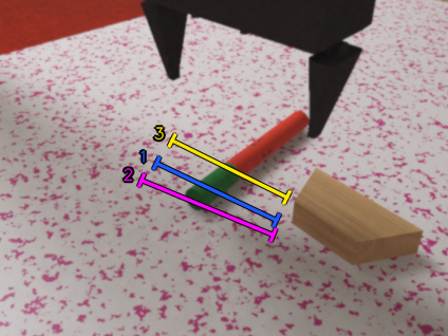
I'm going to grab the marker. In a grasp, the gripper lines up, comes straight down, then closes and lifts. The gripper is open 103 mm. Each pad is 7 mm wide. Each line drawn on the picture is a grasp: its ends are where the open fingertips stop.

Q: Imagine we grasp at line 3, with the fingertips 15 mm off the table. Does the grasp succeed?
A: No
